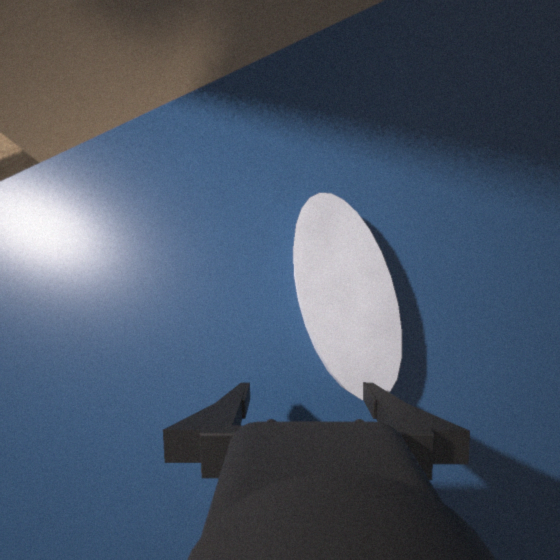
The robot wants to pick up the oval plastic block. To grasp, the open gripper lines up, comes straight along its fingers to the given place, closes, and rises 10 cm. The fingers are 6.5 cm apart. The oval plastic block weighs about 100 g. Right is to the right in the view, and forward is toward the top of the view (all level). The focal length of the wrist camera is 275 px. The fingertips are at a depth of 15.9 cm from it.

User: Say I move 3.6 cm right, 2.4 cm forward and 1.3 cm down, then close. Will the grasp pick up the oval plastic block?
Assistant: Yes.

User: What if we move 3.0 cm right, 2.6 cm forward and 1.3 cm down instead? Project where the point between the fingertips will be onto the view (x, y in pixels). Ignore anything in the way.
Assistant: (350, 345)

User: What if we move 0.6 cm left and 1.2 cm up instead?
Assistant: (296, 393)

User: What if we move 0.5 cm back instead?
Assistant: (306, 400)

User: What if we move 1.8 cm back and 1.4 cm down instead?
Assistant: (305, 419)
